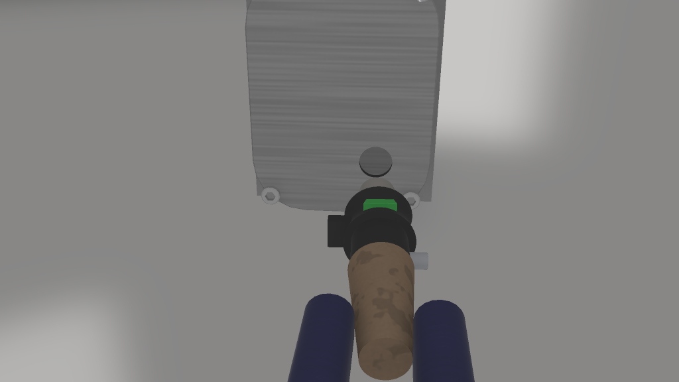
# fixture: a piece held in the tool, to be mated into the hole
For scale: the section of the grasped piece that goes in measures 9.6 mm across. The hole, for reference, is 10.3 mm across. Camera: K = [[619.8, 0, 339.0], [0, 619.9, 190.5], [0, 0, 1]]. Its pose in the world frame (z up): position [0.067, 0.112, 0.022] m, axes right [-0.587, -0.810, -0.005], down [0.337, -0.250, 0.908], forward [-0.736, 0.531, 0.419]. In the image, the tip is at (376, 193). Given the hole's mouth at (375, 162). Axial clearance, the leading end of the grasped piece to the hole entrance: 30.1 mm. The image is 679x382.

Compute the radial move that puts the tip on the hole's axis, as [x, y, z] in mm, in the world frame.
[0.4, 0.7, 3.4]
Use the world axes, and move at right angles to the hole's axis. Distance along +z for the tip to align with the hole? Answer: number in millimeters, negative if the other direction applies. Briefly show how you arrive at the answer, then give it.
Move right ≈ -0.8 mm, along [-0.53, -0.85, 0.01]
Move farther from the camera ≈ 3.4 mm, along [0.01, 0.01, 1.00]
z: -0.8 × 0.01 + 3.4 × 1.0 = 3.4 mm
Final answer: 3.4
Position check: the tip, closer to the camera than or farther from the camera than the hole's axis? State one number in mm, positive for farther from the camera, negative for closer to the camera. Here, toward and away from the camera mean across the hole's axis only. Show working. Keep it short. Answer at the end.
Tip at (376, 193), hole at (375, 162)
Gap along the axis ≈ 30.1 mm
Pushed straight in, it lands at (378, 152)
Its miss has a component of 10.3 px closer to the camera
Scale that way ≈ 3.01 px/mm
Offset = 10.3 / 3.01 = 3.4 mm
Final answer: -3.4
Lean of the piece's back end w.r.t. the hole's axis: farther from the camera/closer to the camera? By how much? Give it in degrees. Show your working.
If it were straight, the piece would be seen about 25° from end-on
It's seen about 26° from end-on
Its back end leans 26 - 25 = 1° farther from the camera, so its tip points closer to the camera
Final answer: farther, 1°
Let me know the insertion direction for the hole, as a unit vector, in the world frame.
[-0.85, 0.53, 0.00]
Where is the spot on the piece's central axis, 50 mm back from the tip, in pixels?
(382, 307)
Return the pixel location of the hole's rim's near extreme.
(376, 146)
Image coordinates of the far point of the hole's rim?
(375, 177)
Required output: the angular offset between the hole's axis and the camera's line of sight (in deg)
22°
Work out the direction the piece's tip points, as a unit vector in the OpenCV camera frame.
[0.03, -0.44, 0.90]
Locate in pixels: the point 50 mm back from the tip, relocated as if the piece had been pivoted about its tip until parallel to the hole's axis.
(372, 302)
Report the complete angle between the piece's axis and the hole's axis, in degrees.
3°
